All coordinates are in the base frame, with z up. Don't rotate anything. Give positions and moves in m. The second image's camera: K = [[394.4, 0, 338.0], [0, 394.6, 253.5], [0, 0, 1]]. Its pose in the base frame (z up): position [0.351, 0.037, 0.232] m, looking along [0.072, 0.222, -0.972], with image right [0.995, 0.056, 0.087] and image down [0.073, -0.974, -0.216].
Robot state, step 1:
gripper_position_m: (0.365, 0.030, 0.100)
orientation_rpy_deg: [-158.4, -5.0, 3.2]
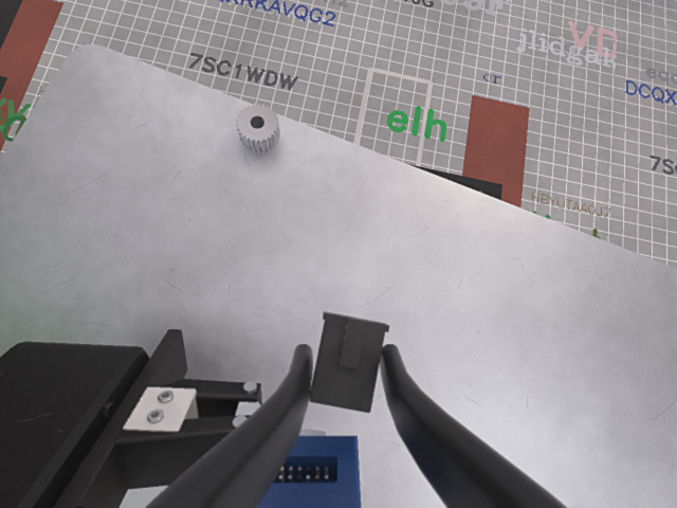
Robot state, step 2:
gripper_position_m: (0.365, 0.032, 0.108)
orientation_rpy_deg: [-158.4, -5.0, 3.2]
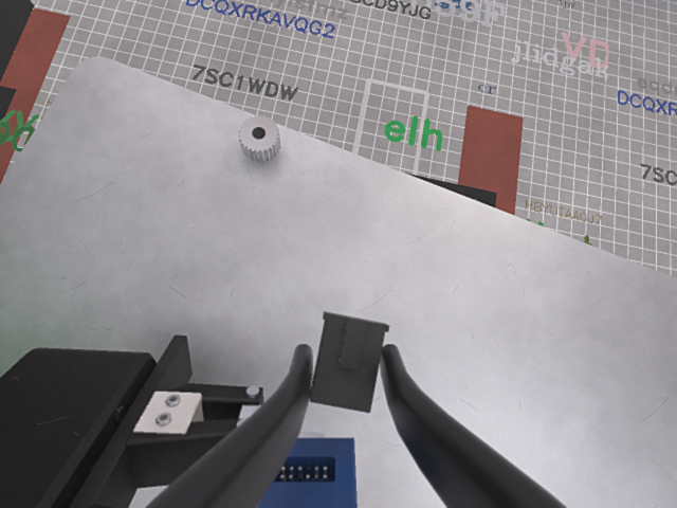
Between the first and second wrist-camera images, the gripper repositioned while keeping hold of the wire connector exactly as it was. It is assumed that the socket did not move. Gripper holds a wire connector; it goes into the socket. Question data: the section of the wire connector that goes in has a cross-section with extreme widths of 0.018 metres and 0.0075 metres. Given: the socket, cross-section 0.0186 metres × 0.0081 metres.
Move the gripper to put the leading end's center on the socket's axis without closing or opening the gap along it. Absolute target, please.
(0.354, 0.026, 0.114)

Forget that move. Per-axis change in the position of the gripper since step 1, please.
(0.000, 0.002, 0.008)

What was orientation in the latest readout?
[-158.4, -5.0, 3.2]
